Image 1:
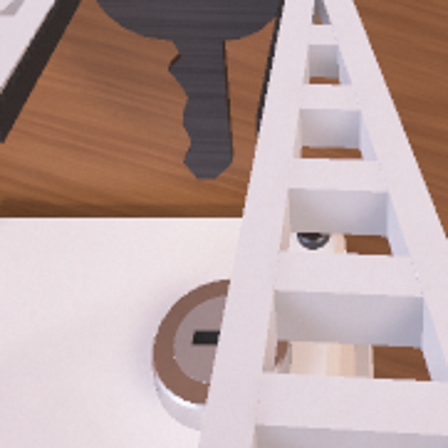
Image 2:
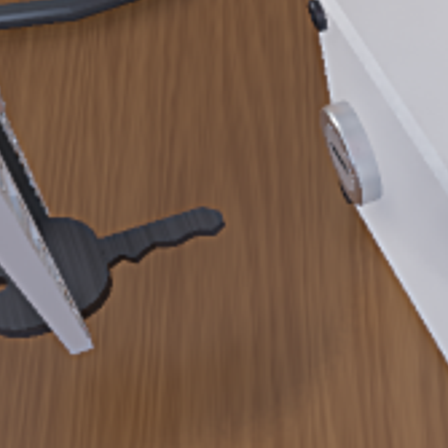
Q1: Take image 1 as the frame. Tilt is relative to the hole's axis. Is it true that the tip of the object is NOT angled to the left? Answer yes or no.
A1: no
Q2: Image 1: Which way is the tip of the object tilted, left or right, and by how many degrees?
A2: Left, 2 degrees
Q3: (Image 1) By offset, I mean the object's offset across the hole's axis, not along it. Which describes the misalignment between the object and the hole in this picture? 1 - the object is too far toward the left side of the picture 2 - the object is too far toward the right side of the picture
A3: 2
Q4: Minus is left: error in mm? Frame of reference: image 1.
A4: 2 mm
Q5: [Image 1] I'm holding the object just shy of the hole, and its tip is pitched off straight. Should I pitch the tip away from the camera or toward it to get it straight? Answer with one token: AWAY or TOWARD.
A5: TOWARD
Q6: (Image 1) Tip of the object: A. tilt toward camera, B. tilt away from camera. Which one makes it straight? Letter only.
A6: A
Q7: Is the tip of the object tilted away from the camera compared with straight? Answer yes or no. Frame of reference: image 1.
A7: yes
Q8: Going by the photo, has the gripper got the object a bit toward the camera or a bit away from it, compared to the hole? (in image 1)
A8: A bit away from the camera, 4 mm.
